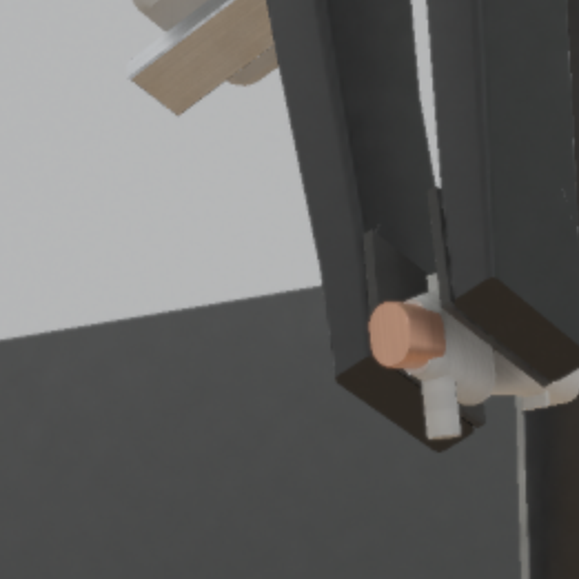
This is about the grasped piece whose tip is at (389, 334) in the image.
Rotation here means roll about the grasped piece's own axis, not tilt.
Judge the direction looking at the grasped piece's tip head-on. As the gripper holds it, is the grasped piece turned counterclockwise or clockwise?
Clockwise

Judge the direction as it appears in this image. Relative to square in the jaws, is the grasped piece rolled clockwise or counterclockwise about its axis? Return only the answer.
Clockwise

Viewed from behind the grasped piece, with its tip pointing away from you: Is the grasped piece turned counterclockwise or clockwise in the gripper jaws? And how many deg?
Counterclockwise, 20°
